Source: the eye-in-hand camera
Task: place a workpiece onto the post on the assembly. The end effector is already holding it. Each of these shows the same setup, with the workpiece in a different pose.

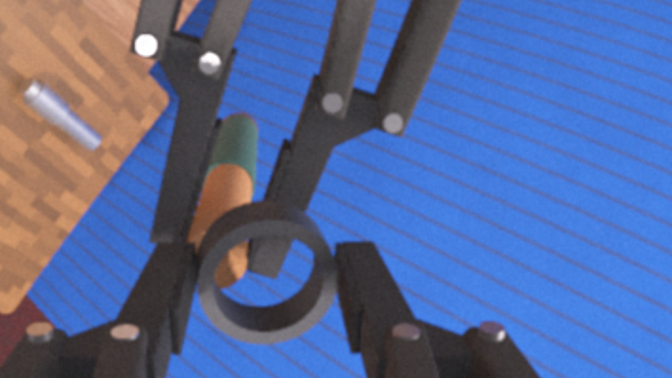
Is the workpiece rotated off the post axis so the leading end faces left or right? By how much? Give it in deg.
7 degrees left
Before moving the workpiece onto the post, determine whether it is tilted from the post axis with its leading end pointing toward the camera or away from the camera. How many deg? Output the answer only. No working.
3 degrees toward
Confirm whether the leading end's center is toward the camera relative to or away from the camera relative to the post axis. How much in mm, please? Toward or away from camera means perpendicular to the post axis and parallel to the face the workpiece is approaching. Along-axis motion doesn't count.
2.0 mm toward
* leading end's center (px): [262, 261]
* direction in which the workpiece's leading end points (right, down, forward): [-0.12, -0.38, 0.92]

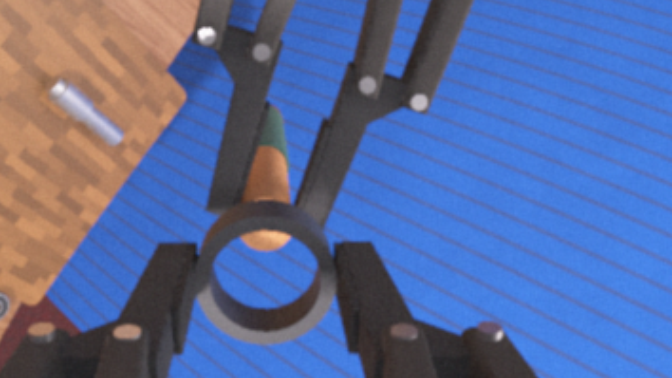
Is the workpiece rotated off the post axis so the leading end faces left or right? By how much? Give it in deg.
0 degrees
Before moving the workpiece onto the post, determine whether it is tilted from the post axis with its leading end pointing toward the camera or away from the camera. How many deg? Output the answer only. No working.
0 degrees
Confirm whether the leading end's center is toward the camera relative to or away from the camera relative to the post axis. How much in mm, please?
0.0 mm
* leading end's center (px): [265, 262]
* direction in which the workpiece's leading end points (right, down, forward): [0.00, -0.32, 0.95]

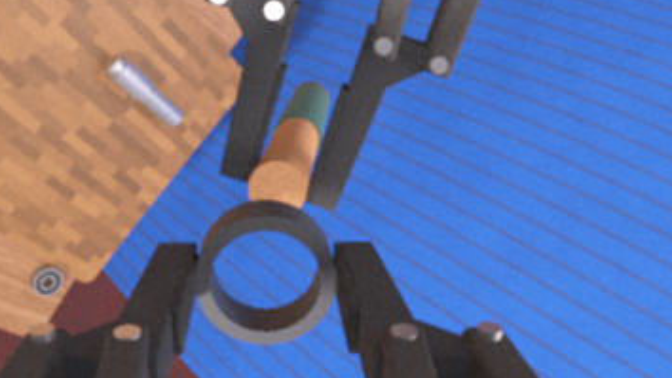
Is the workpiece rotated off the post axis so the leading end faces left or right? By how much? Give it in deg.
7 degrees left
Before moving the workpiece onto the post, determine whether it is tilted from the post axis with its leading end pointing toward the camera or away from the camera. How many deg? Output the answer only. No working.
3 degrees away
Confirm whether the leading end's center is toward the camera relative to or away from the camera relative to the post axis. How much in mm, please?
10.4 mm away
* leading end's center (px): [265, 262]
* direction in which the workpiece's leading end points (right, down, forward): [0.00, -0.32, 0.95]

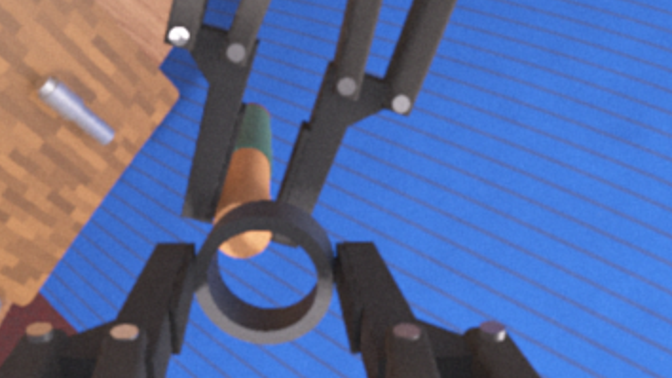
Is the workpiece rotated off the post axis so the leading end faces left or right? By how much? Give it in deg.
8 degrees right
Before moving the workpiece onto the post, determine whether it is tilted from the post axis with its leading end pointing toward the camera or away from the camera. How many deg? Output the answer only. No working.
1 degree toward
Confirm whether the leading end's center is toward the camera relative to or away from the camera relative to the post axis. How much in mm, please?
0.0 mm
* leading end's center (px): [268, 262]
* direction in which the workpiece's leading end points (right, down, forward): [0.13, -0.32, 0.94]

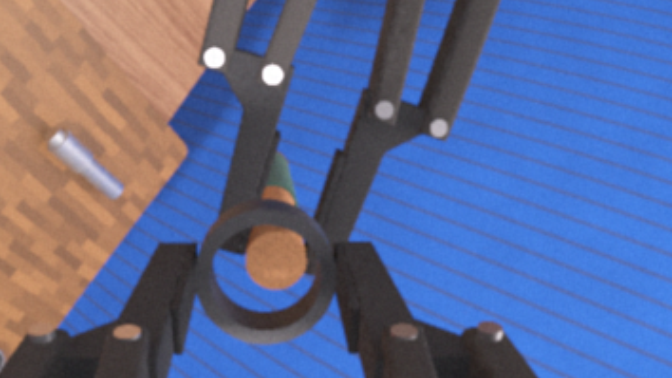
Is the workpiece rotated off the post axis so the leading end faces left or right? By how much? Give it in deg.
0 degrees
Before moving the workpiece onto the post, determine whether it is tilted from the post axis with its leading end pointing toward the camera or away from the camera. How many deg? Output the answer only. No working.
0 degrees
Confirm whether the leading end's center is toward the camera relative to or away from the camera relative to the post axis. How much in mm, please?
3.2 mm toward
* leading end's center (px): [265, 263]
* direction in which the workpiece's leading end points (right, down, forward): [0.00, -0.22, 0.98]

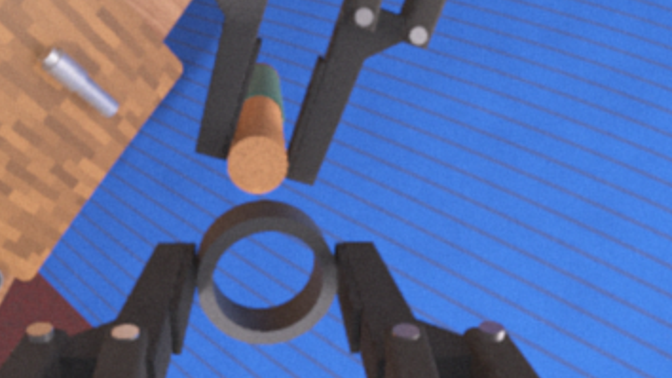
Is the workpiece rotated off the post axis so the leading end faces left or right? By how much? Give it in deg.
6 degrees left
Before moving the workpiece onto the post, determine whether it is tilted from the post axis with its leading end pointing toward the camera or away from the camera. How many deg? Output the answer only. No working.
0 degrees
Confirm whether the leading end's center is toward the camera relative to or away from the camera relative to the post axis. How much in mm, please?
17.8 mm away
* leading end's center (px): [262, 262]
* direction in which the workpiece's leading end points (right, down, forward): [-0.11, -0.33, 0.94]

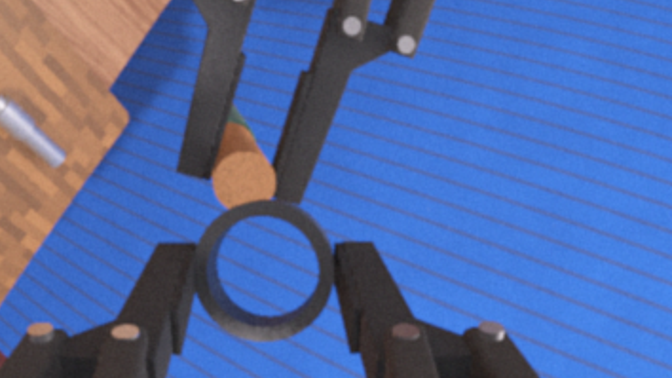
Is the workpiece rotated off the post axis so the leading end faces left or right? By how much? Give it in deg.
9 degrees right
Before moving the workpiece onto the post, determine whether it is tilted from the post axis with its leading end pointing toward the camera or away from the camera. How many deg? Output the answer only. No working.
15 degrees away
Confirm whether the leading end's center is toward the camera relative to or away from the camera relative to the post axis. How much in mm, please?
18.3 mm away
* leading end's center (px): [268, 265]
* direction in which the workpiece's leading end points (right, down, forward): [0.12, -0.05, 0.99]
